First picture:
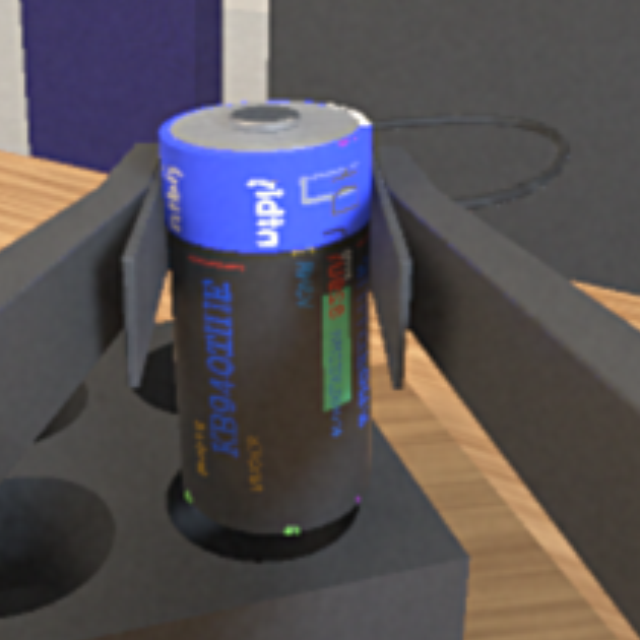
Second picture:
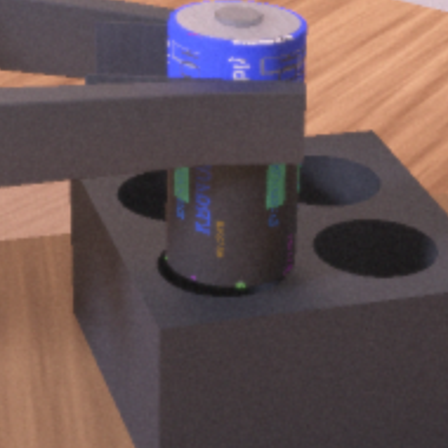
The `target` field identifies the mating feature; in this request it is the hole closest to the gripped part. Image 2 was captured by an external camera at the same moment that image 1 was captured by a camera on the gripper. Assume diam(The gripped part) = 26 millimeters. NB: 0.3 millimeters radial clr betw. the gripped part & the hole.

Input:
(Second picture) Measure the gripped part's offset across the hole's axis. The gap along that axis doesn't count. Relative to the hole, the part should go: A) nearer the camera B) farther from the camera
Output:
B
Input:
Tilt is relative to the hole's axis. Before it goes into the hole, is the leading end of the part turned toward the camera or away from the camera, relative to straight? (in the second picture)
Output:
toward
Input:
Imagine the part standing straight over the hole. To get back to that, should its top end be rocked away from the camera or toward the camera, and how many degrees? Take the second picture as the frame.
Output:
Toward the camera, 3 degrees.
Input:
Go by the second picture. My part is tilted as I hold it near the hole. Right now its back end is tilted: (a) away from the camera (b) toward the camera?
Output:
a
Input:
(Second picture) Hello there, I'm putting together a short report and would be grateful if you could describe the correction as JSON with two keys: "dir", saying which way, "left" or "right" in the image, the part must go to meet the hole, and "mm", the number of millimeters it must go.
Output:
{"dir": "left", "mm": 2}
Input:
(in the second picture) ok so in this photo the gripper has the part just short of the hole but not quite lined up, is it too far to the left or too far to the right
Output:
too far to the right
